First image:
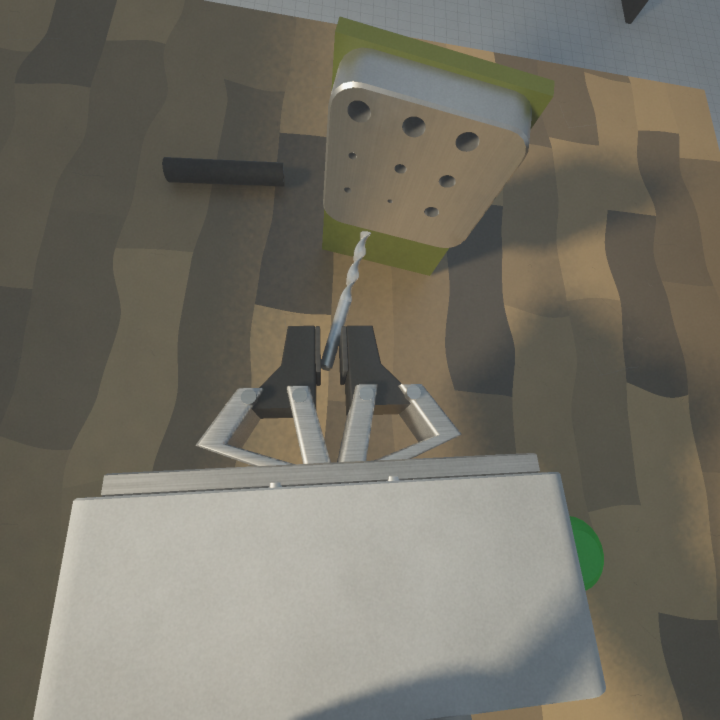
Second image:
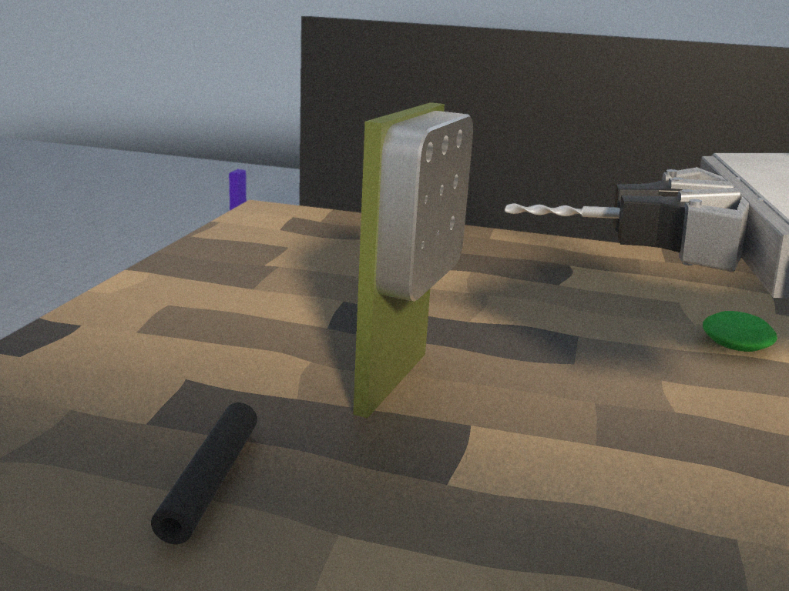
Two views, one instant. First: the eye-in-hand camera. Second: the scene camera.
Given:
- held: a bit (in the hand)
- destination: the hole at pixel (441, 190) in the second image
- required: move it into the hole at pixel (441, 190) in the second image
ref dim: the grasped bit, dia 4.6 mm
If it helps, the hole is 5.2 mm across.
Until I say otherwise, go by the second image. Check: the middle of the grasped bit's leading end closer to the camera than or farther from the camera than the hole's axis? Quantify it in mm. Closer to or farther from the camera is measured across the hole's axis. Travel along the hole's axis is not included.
closer, 8.0 mm

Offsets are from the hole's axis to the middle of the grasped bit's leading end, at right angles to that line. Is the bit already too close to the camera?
Yes

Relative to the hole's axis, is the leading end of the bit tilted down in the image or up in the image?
down

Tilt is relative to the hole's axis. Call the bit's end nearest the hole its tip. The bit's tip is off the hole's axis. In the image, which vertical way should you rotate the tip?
Up

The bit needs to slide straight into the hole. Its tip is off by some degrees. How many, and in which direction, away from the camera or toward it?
5 degrees, away from the camera.

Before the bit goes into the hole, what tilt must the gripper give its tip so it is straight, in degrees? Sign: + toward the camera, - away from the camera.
+5°

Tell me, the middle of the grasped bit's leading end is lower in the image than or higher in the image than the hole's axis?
lower
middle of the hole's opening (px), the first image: (400, 168)
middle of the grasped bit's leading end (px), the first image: (365, 233)
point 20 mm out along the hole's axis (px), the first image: (392, 207)
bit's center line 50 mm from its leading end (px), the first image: (334, 339)
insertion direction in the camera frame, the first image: [0.19, -0.95, 0.26]
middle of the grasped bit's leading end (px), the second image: (506, 208)
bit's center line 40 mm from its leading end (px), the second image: (596, 212)
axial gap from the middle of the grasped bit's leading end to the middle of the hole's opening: 33.9 mm
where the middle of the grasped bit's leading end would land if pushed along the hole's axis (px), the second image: (435, 197)
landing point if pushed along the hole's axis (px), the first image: (380, 166)

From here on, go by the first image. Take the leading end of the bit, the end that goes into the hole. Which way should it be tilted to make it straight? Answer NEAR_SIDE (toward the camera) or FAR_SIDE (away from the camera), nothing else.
NEAR_SIDE

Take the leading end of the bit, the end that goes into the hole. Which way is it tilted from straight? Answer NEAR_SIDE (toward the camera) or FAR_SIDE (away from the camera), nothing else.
FAR_SIDE

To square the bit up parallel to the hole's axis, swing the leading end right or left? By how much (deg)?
left, 3°
